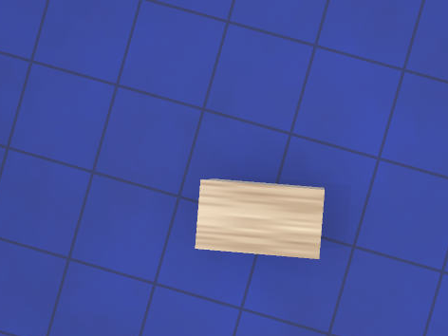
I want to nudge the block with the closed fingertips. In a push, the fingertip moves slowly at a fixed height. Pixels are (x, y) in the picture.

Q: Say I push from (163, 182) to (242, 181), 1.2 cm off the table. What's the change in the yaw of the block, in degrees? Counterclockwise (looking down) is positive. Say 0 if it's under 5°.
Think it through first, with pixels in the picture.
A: In the picture, it goes mostly right.
The center of mass is at (263, 216).
The push's line passes above the center of mass.
Pushing right, above the center of mass, turns it clockwise.
Answer: -14
